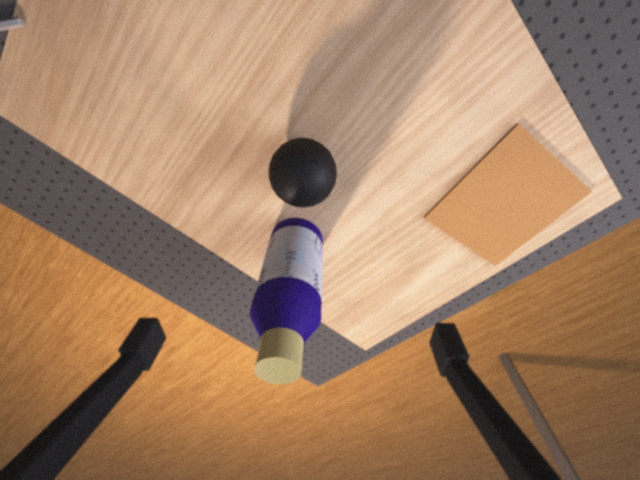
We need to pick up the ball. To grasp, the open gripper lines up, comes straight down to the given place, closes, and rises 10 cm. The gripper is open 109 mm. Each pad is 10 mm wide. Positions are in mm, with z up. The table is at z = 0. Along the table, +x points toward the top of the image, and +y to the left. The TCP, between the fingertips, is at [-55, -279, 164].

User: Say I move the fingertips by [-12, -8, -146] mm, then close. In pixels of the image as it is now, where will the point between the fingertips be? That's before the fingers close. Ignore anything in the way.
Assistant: [321, 197]

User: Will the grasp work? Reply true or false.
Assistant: false

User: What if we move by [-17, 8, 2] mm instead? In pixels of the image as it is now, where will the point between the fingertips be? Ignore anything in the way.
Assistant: [280, 360]

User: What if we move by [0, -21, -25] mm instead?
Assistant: [345, 287]

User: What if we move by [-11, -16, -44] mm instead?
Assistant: [333, 278]

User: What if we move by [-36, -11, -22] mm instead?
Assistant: [323, 342]
